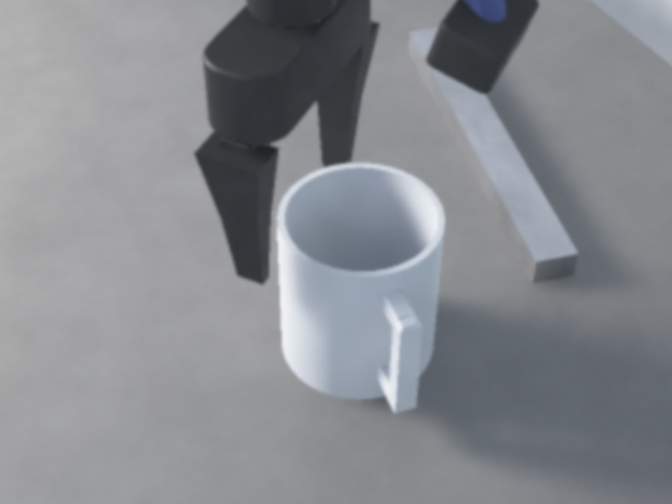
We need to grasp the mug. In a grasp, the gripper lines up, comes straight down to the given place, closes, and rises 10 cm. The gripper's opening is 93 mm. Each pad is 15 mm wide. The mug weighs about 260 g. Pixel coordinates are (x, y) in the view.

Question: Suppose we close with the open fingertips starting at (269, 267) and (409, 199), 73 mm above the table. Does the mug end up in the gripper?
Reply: Yes.
